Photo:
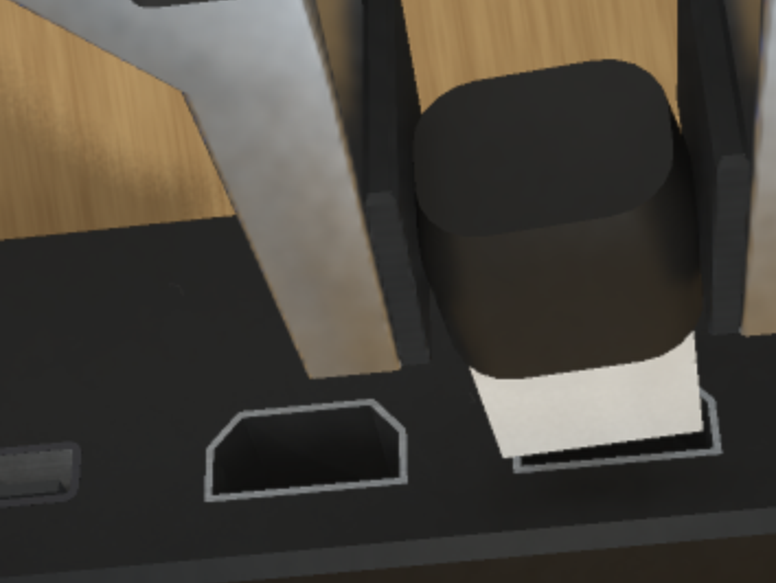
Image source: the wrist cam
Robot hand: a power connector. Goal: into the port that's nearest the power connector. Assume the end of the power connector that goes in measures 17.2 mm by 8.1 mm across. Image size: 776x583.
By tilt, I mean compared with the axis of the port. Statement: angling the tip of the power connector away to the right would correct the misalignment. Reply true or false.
false

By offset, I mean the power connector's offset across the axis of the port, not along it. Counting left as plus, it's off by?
1 mm

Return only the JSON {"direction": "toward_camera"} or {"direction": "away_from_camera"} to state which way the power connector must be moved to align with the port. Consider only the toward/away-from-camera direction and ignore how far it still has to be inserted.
{"direction": "away_from_camera"}

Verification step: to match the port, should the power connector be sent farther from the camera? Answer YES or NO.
YES

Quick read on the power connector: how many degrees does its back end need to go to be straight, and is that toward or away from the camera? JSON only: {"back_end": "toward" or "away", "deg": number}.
{"back_end": "away", "deg": 7}
